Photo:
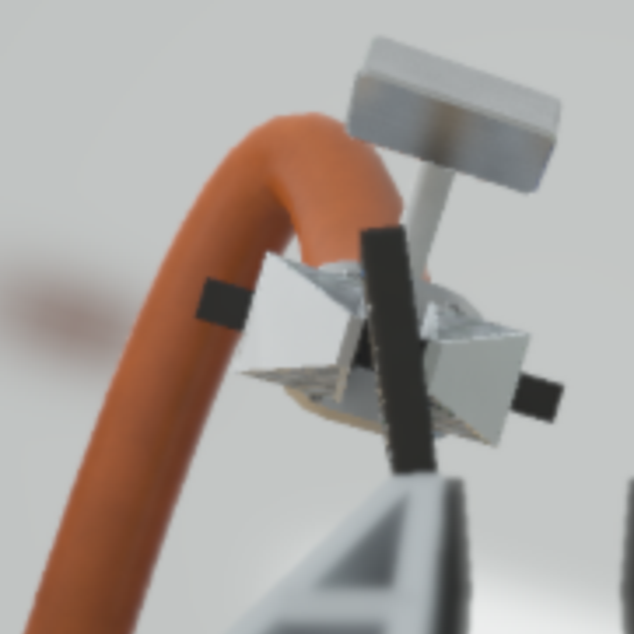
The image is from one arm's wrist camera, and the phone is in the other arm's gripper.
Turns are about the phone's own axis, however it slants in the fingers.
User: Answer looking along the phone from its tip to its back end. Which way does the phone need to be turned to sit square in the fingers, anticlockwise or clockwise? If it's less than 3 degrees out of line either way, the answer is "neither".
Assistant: Clockwise
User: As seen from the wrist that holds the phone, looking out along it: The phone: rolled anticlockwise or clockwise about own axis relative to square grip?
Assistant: Clockwise
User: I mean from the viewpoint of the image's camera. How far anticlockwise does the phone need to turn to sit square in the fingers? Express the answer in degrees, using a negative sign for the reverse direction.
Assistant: -24
